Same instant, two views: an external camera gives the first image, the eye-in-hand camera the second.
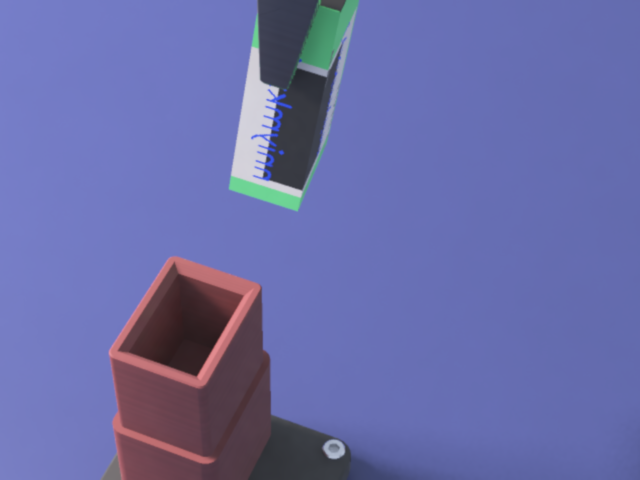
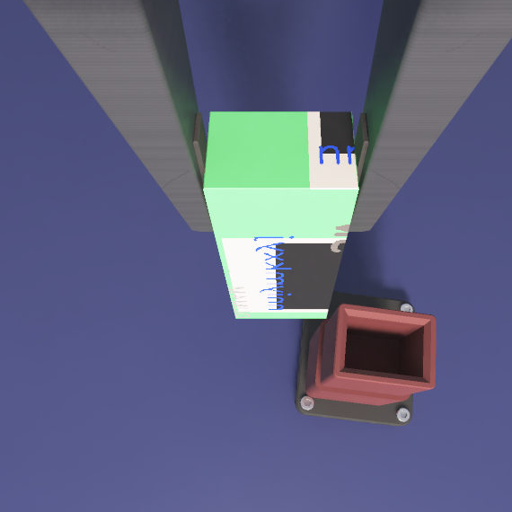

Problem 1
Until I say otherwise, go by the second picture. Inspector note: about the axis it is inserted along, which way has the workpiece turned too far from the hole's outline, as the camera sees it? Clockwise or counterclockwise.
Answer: counterclockwise
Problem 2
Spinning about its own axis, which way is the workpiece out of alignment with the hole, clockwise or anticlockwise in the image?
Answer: It's out anticlockwise.
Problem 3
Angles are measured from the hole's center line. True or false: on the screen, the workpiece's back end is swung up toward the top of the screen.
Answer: True
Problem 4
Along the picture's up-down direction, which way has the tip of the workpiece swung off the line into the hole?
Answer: Downward
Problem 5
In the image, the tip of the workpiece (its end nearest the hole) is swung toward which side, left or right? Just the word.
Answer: right
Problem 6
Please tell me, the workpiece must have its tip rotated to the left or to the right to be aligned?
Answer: To the left.
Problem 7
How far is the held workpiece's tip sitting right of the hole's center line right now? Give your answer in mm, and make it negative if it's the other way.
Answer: -39.9
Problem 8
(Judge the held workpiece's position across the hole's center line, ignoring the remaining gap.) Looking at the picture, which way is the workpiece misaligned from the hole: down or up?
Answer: Up
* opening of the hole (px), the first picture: (187, 318)
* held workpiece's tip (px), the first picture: (279, 166)
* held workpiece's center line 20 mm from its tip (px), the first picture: (289, 110)
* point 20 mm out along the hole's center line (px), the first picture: (182, 269)
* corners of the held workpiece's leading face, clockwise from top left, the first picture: (261, 123), (326, 143), (297, 211), (228, 189)
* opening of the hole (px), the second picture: (386, 345)
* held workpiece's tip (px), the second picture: (281, 291)
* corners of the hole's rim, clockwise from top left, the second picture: (349, 314), (425, 324), (424, 376), (345, 366)
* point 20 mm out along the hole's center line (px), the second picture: (404, 333)
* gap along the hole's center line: 21.6 mm
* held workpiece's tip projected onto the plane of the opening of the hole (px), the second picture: (277, 308)
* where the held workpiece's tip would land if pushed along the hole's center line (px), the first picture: (279, 220)
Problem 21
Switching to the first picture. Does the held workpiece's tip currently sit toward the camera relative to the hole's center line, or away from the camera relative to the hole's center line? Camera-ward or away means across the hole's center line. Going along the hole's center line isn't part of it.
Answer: away
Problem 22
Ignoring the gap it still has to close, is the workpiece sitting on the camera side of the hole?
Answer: No
